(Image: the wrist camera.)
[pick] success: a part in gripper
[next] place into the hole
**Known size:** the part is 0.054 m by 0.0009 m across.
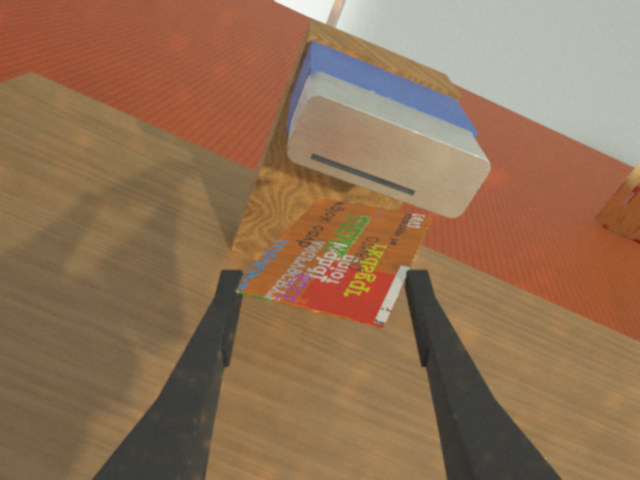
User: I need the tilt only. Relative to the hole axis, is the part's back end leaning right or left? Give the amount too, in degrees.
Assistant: Left, 19.0 degrees
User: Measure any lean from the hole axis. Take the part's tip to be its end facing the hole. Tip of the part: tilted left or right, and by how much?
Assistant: Right by 19.0°
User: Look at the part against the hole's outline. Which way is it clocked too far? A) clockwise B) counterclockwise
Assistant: B
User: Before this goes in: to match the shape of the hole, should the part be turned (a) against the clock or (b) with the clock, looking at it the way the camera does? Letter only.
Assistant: b
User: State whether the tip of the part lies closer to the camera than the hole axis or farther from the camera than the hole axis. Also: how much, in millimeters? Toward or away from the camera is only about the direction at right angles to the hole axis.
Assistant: Farther, 4.8 mm
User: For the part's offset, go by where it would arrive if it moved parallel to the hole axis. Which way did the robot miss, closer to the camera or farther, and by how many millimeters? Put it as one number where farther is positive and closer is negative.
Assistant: +4.8 mm
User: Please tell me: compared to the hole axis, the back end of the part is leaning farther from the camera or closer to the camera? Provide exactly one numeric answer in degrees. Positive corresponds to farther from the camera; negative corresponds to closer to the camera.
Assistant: -10.7
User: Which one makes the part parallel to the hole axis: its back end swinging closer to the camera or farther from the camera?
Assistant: Farther
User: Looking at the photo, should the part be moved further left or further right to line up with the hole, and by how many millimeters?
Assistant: Further left, 2.2 mm
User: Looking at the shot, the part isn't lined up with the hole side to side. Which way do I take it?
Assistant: Left
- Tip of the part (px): (373, 207)
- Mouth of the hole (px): (363, 175)
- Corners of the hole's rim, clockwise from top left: (312, 153), (415, 190), (412, 195), (309, 158)
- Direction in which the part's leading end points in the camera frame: [0.35, -0.43, 0.83]
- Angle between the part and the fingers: 21.7 degrees
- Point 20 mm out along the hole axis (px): (366, 194)
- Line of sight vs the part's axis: 27.4 degrees
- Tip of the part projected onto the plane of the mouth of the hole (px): (369, 182)
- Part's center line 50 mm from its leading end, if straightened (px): (384, 274)
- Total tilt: 21.7 degrees
